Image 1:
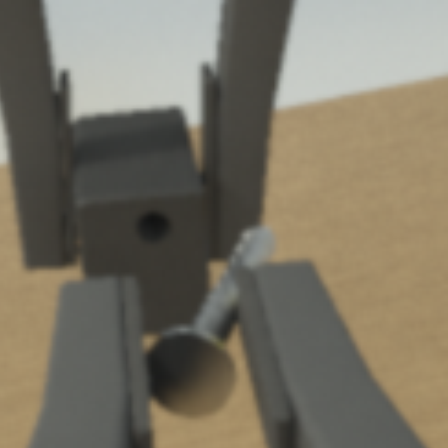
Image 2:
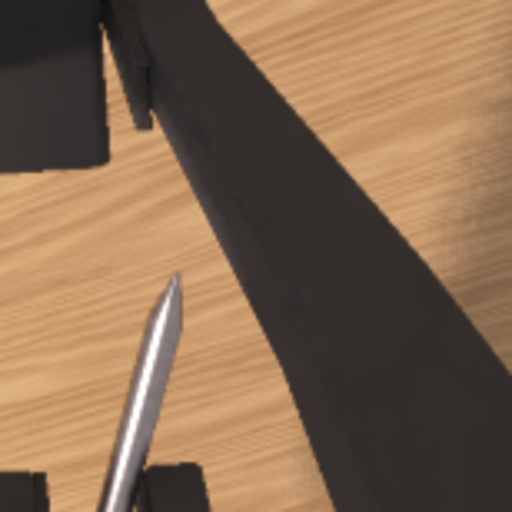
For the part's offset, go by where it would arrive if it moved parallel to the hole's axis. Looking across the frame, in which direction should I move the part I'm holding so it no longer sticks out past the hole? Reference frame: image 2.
To the left.
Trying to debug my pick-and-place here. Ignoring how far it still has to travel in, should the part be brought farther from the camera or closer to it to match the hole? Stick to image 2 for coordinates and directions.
Farther
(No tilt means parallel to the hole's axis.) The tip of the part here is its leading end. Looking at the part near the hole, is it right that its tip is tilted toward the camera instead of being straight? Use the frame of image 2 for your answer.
No
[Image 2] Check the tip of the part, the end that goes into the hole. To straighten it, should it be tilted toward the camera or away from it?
Toward the camera
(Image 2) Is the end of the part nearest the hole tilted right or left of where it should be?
right
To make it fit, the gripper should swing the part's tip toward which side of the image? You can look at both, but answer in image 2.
Left
